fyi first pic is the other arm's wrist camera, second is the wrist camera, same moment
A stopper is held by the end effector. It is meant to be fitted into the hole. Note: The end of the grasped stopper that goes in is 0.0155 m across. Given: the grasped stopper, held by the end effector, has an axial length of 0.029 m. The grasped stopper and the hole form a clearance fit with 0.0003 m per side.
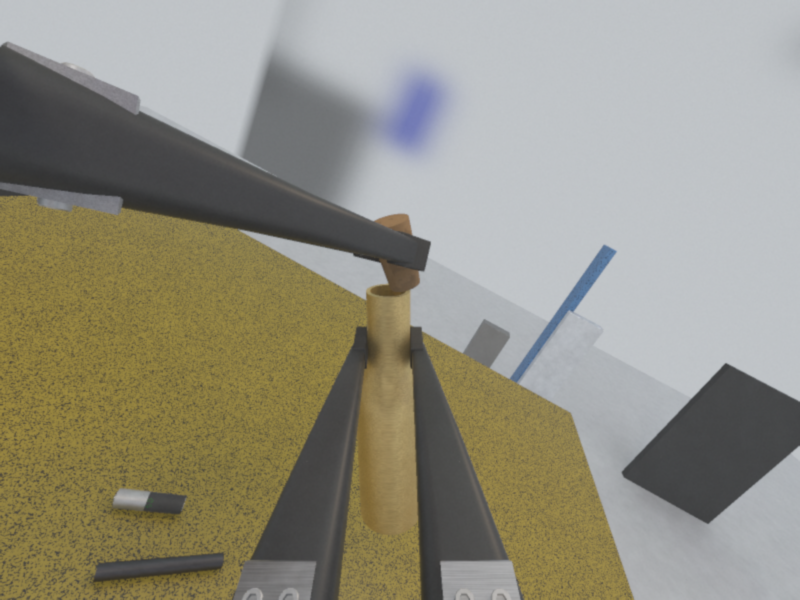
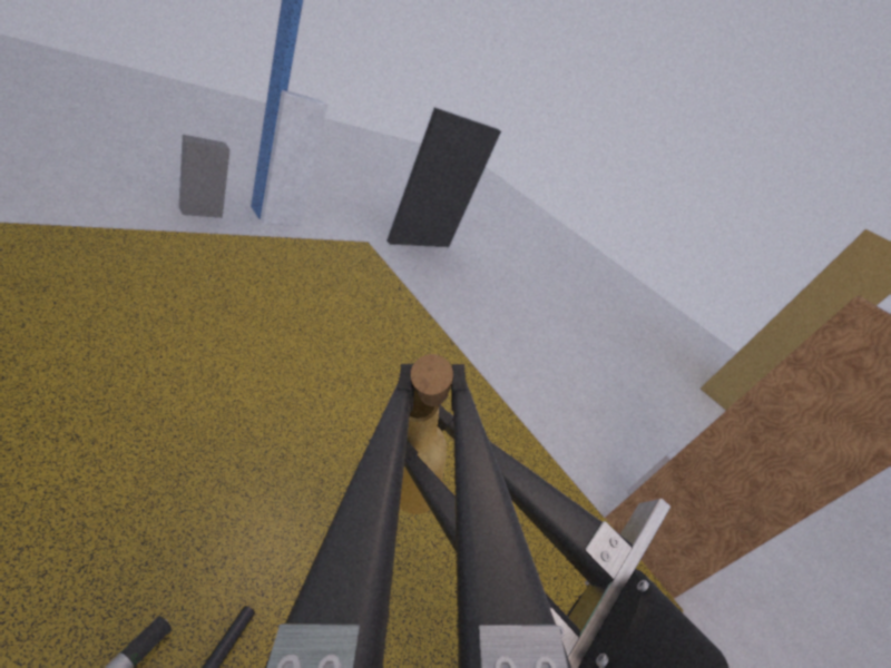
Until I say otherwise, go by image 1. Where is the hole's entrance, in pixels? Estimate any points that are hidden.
[388, 290]

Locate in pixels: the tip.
[404, 284]

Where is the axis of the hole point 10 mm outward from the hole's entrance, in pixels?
[388, 268]

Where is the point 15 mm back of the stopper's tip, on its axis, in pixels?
[396, 252]

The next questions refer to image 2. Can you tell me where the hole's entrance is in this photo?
[418, 402]

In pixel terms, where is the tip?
[433, 391]

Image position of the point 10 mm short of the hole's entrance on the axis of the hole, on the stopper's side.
[418, 391]

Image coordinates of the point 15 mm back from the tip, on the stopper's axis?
[432, 383]

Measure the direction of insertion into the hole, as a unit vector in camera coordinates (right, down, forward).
[-0.06, 0.60, 0.79]

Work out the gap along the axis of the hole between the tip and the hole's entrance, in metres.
0.004

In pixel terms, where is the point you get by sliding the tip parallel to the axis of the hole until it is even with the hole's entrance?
[433, 395]

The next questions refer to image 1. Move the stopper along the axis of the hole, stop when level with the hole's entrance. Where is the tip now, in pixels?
[404, 292]

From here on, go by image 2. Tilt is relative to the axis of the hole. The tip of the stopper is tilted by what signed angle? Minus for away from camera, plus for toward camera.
-15.5°

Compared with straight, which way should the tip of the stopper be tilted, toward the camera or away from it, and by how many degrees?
Toward the camera, 15.5°

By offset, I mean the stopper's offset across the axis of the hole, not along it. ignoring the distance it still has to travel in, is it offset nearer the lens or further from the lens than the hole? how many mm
further from the lens, 4 mm

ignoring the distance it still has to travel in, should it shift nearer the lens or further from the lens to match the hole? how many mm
nearer the lens, 4 mm

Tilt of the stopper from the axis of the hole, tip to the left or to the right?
right

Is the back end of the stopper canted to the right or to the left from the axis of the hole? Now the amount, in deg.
2.9 deg left
